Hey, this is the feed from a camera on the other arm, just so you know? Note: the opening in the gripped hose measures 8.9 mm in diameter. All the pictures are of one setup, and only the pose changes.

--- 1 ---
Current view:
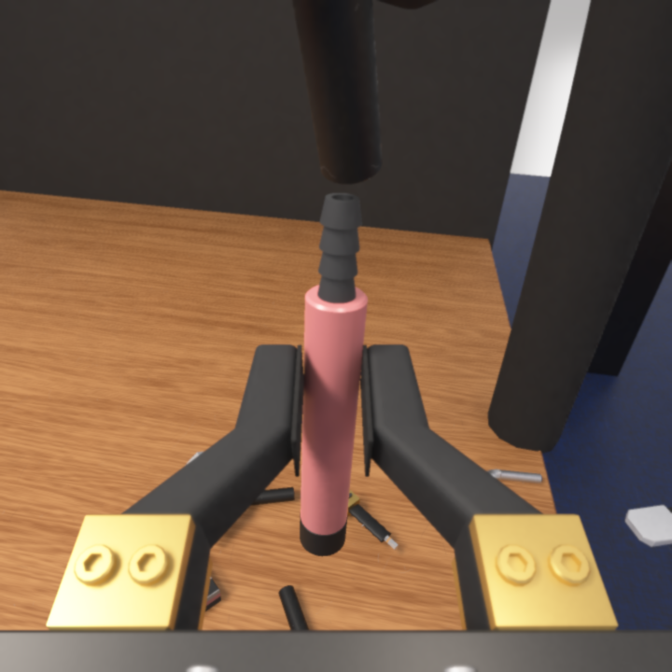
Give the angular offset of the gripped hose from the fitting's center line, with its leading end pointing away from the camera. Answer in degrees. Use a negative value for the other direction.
21
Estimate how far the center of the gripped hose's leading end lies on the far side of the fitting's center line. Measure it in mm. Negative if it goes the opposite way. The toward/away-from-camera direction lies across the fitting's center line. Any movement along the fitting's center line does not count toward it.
-1
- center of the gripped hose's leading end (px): [351, 166]

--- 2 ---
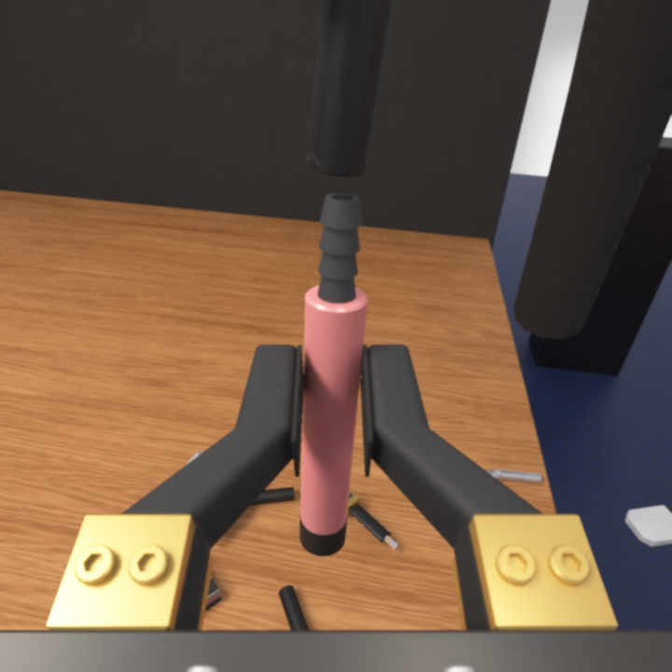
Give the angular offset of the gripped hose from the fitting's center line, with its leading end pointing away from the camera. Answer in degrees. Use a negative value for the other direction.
1
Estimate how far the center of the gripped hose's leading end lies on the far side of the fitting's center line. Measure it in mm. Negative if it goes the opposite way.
1
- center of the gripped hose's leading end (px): [335, 168]

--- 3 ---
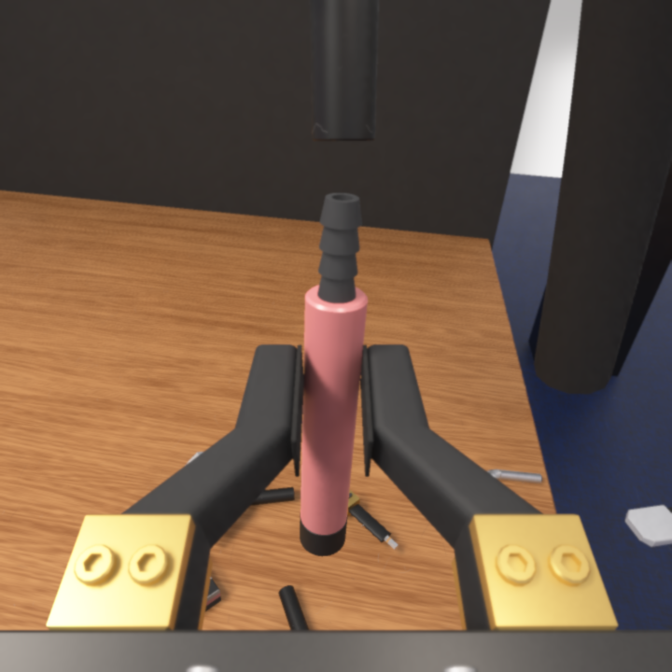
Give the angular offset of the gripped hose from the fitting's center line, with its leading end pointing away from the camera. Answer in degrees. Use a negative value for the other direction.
-10
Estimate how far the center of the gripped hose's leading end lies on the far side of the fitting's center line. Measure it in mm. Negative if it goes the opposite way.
-1
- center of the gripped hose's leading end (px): [343, 140]

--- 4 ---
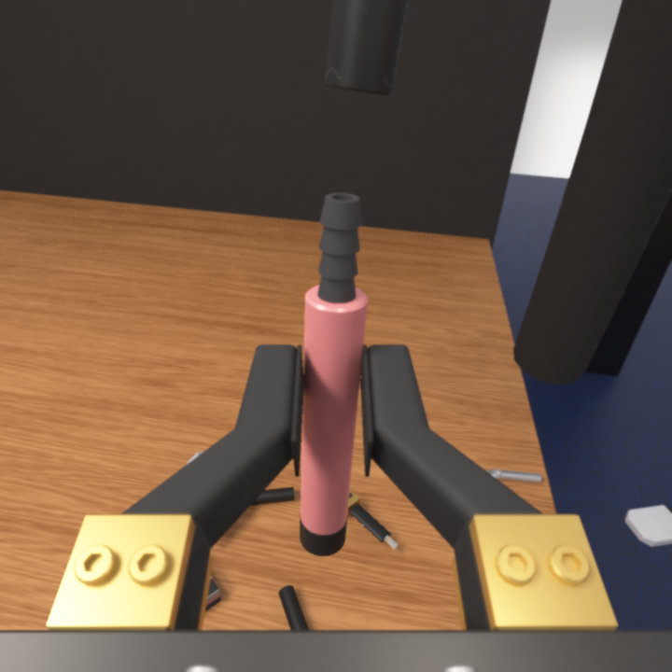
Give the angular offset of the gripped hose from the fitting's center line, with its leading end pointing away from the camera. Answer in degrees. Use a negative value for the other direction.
-5
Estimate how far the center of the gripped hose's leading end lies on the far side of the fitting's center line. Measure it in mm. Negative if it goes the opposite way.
-4
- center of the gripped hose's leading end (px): [357, 91]

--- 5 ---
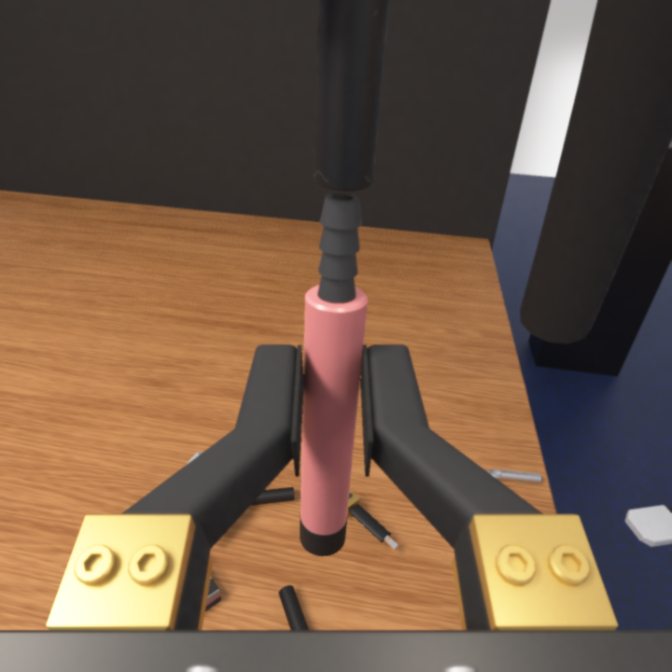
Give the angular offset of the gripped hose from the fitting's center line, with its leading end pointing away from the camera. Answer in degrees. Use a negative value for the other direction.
0
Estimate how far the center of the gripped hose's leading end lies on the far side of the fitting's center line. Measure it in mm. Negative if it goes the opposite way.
0
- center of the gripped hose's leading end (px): [343, 183]

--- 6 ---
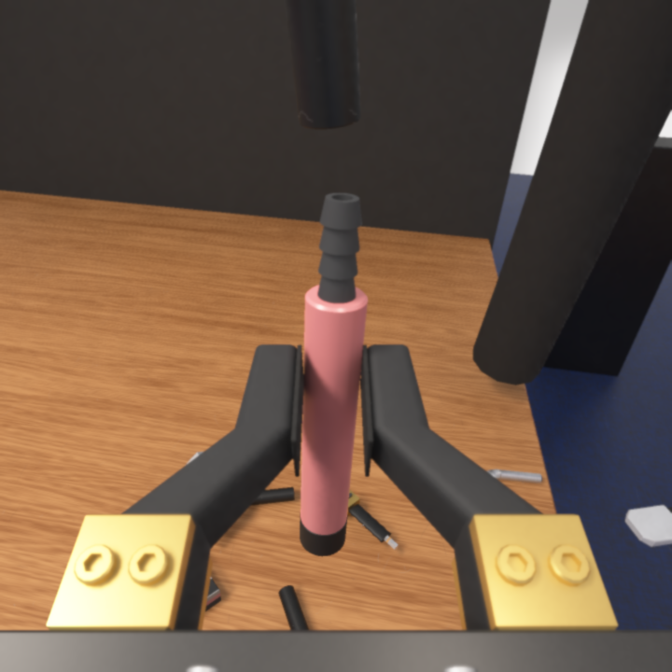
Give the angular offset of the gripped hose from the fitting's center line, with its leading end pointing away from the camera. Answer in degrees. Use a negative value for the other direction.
7
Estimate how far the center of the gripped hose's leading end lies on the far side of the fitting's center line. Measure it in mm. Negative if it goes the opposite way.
2
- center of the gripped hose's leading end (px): [330, 120]

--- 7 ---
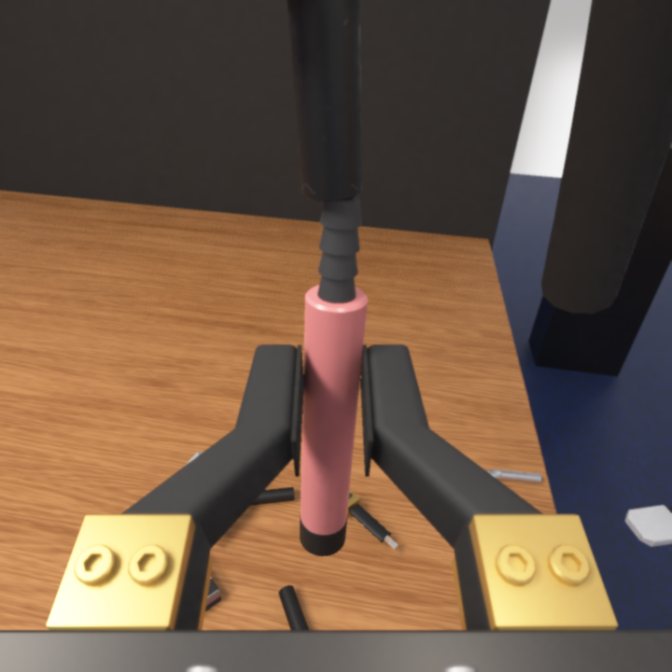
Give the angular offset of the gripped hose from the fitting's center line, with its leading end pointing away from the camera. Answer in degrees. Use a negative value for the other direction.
2
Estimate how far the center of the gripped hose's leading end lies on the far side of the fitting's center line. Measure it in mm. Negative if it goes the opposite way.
-1
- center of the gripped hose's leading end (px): [332, 192]

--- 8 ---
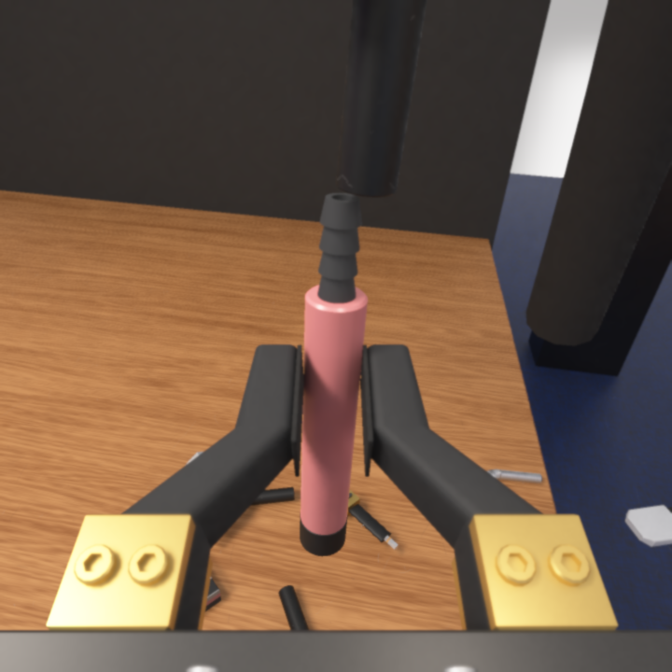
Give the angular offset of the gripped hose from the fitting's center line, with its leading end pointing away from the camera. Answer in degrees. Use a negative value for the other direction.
1
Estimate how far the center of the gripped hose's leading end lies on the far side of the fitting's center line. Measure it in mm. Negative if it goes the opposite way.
-2
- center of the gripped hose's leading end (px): [366, 188]
